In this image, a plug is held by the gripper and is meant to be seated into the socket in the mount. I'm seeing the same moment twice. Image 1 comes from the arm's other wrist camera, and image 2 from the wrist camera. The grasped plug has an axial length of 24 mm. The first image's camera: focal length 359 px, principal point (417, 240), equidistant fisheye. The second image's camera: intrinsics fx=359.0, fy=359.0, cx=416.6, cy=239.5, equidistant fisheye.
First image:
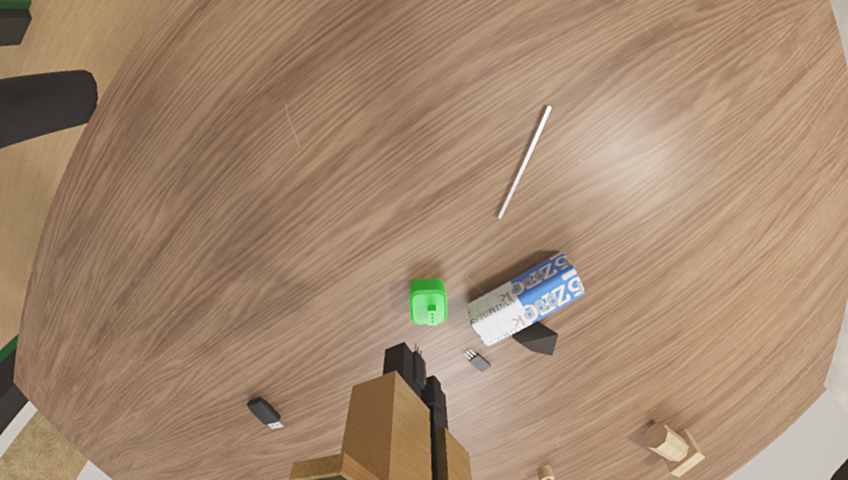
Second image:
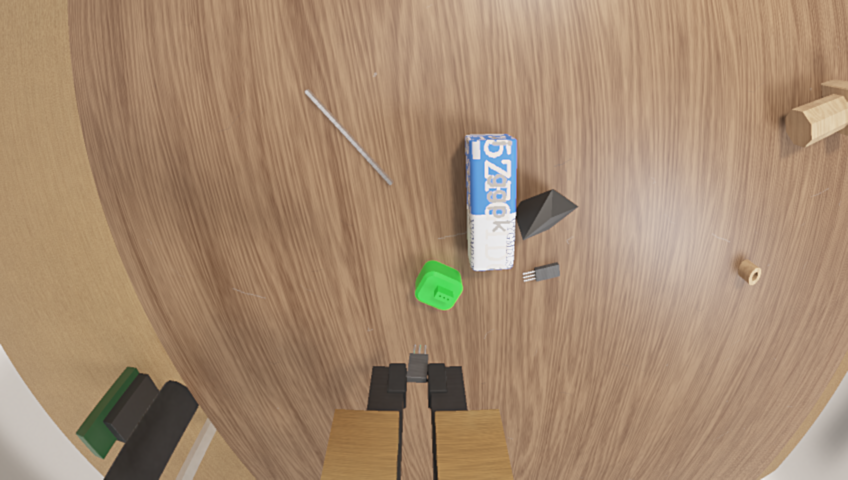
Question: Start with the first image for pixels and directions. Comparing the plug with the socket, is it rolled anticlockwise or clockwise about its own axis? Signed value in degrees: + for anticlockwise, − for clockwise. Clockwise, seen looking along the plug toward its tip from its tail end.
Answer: 25.6

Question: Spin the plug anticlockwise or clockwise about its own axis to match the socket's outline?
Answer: Clockwise

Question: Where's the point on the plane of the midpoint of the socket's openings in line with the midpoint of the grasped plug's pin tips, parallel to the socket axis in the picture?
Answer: (418, 304)

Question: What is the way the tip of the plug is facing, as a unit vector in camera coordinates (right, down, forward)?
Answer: [0.00, -0.35, 0.94]

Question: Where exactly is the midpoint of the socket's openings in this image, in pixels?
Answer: (432, 318)

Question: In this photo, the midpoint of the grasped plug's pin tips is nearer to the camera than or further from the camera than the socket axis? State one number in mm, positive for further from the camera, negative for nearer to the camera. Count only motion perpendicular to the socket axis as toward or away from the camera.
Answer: -10.2

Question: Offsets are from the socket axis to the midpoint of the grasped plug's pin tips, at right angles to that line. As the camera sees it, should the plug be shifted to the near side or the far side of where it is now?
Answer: the far side

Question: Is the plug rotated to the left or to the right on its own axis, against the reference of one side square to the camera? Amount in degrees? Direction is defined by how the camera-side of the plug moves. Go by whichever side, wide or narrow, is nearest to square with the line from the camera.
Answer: Can't tell exactly from this view: somewhere between 44.0° left and 16.0° left. I'd look again from closer, or from another side.

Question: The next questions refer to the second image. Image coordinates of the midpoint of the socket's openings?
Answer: (443, 297)

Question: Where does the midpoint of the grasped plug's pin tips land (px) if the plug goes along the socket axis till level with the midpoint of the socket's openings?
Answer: (421, 301)

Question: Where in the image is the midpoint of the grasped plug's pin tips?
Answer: (420, 345)

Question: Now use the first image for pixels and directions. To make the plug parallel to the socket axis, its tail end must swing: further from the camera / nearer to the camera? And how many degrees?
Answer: Hard to tell from this view: somewhere between 25.0° nearer and 10.0° further. A closer look or another angle would help.

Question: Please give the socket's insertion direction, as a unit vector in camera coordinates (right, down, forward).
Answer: [0.00, -0.39, 0.92]

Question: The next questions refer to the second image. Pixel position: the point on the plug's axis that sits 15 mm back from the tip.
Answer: (418, 366)

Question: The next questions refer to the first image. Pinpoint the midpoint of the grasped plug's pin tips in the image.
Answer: (418, 347)

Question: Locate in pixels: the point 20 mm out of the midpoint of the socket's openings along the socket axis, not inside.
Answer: (433, 339)

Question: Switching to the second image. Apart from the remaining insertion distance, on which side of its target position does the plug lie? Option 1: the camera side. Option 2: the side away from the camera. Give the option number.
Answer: 2

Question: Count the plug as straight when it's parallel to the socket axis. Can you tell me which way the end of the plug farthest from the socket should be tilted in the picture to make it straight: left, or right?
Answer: Right
